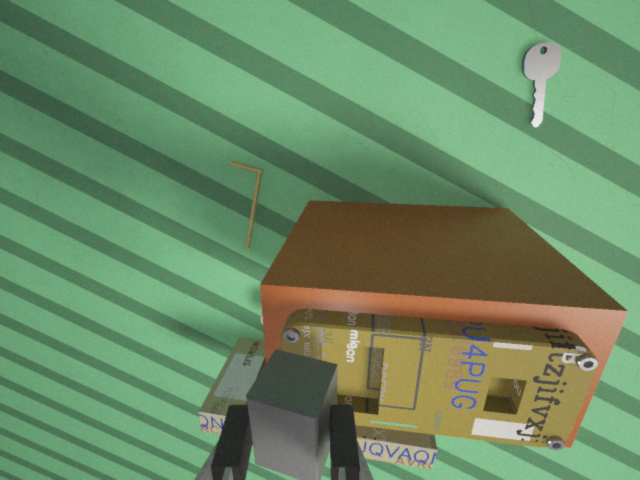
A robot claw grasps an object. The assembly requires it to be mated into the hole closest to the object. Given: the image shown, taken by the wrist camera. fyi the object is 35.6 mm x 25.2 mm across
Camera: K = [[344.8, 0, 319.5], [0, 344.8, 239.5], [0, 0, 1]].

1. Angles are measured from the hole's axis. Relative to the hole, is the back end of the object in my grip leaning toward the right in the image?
No

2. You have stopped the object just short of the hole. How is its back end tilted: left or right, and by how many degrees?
Left, 10°

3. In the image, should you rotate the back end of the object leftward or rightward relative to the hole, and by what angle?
Rightward, 10°

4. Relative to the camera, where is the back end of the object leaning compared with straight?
Away from the camera

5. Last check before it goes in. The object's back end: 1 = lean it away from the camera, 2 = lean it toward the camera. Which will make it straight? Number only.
2

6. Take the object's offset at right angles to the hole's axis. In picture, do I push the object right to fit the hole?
Yes
